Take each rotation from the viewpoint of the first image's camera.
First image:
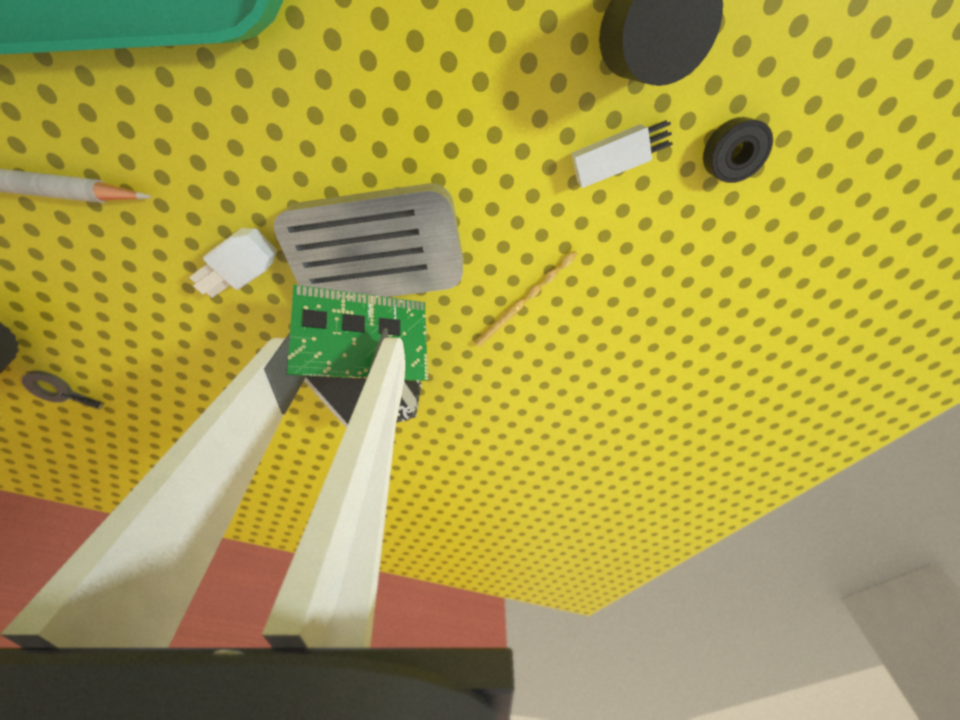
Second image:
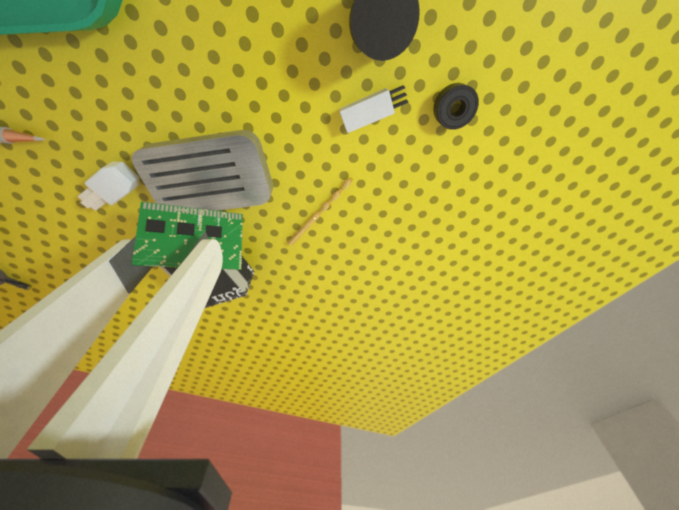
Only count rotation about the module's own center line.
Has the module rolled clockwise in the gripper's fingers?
yes
